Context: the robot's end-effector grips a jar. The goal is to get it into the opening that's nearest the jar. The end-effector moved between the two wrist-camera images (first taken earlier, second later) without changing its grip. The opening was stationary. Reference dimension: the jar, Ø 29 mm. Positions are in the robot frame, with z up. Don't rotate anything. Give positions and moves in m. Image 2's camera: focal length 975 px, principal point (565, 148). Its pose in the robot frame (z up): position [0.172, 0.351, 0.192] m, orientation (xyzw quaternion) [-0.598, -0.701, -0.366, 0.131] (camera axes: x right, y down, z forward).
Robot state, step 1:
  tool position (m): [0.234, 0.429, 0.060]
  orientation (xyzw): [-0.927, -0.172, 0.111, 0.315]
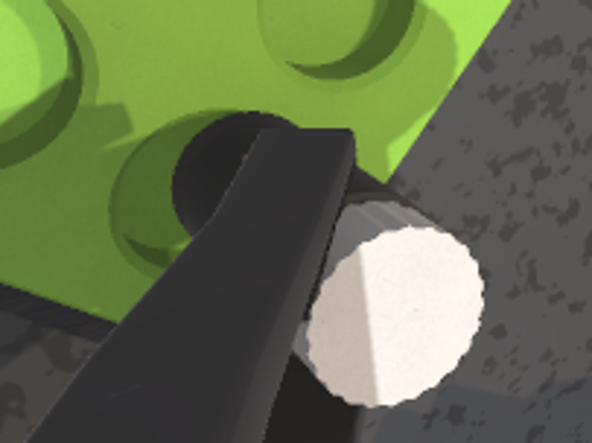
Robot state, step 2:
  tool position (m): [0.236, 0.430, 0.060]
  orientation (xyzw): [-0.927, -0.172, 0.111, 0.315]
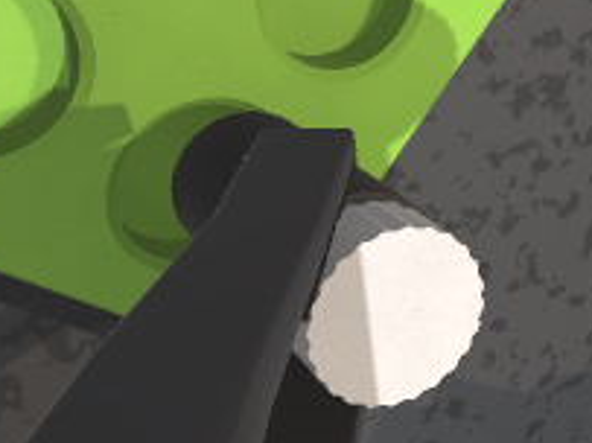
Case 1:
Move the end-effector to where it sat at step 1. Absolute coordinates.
[0.234, 0.429, 0.060]

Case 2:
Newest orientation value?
[-0.927, -0.172, 0.111, 0.315]

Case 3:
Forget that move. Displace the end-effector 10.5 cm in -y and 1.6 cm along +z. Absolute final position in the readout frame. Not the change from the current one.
[0.236, 0.325, 0.076]
